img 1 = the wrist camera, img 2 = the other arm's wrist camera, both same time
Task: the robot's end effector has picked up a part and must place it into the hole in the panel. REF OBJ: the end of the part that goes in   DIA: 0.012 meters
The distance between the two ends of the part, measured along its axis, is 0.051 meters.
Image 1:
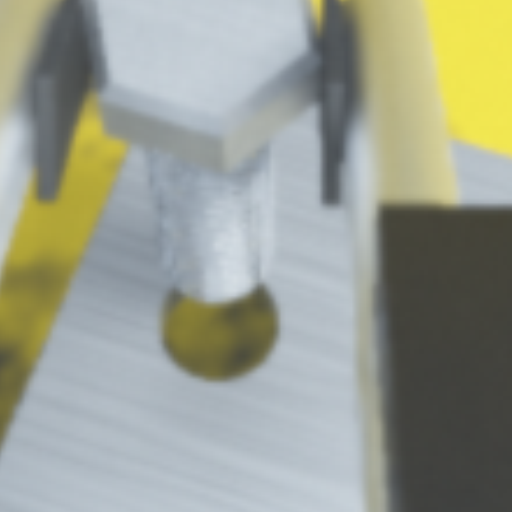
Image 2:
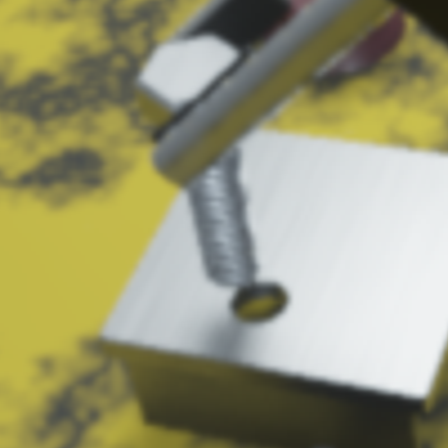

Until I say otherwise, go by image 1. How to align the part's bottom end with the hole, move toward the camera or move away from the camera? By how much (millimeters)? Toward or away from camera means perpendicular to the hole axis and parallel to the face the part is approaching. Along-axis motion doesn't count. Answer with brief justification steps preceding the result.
Image 1: tip at [216, 251], hole at [219, 323]
Image 2: tip at [233, 269], hole at [260, 301]
Let g be the gap along the axis, d the offset away from image 1's camera, and s the offset to the right in image 1
s ≈ 0.2 mm
In image 1 it looks 7.4 mm out along the axis: 0.34 g + 0.94 d = 7.4
In image 2 it looks 7.5 mm out along the axis: 0.7 g + 0.05 d + 0.71 s = 7.5
Solving: g = 10.2 mm, d = 4.2 mm
Answer: toward, 4.2 mm

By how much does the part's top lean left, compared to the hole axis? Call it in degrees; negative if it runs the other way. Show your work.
Tip at [216, 251]
50 mm back along its center line: [201, 20]
If it were straight, that would be at [201, 20]
The difference has a component of 0.0 px left
At about 12.18 px/mm, that's 0.0 / 12.18 = 0.0 mm
Its top leans asin(0.0 / 50) = 0° that way
Answer: 0

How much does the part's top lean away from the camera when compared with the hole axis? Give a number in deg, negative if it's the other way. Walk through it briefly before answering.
Tip at [216, 251]
50 mm back along its center line: [201, 20]
If it were straight, that would be at [201, 20]
The difference has a component of 0.0 px toward the camera
At about 10.65 px/mm, that's 0.0 / 10.65 = 0.0 mm
Its top leans asin(0.0 / 50) = 0° that way
Answer: 0
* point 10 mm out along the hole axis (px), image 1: [217, 289]
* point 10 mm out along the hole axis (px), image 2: [253, 267]
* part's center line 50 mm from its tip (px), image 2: [193, 72]
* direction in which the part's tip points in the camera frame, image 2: [0.08, 0.68, 0.73]
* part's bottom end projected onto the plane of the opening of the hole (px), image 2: [240, 303]
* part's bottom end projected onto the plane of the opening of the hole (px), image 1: [218, 287]
